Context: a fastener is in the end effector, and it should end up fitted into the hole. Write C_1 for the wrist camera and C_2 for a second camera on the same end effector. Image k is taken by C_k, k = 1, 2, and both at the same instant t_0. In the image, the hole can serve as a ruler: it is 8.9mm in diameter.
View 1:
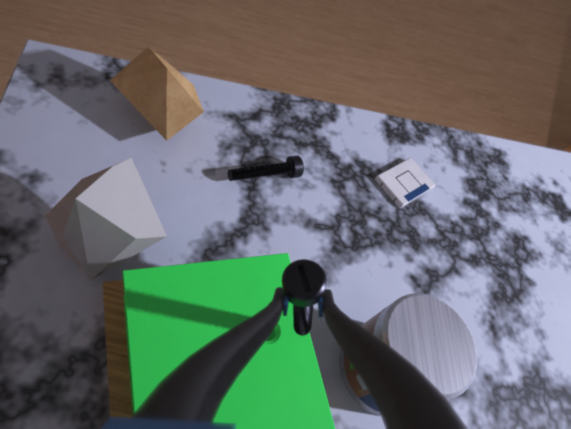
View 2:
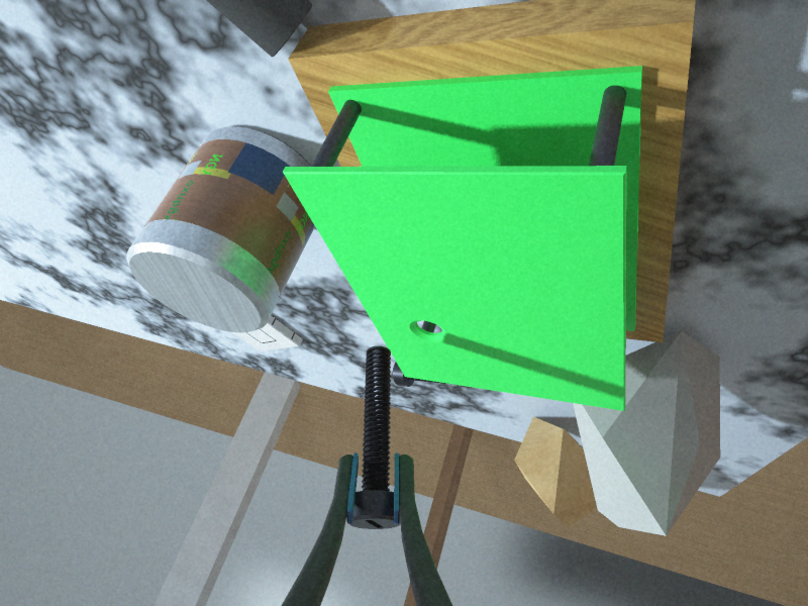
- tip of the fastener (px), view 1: [302, 327]
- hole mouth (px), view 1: [267, 330]
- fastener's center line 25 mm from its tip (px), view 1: [303, 306]
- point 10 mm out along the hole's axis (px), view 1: [273, 323]
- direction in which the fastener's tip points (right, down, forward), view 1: [0.02, 0.53, 0.85]
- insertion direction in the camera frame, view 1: [-0.28, 0.51, 0.81]
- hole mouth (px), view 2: [428, 331]
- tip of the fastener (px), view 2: [378, 351]
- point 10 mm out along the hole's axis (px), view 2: [419, 358]
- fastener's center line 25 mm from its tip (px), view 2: [376, 428]
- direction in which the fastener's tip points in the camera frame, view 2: [0.00, -0.85, 0.53]
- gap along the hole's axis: 11.5 mm
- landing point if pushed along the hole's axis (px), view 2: [389, 320]
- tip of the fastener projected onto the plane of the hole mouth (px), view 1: [294, 334]
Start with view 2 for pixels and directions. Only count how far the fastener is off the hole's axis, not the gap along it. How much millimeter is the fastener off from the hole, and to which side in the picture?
12.7 mm to the left
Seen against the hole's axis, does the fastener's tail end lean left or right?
right
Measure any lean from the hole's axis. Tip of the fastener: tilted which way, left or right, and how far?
17.3° to the left
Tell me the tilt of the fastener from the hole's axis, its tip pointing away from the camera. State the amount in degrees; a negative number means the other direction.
3.3
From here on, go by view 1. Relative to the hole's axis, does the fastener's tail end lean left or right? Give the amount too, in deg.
17.6° left
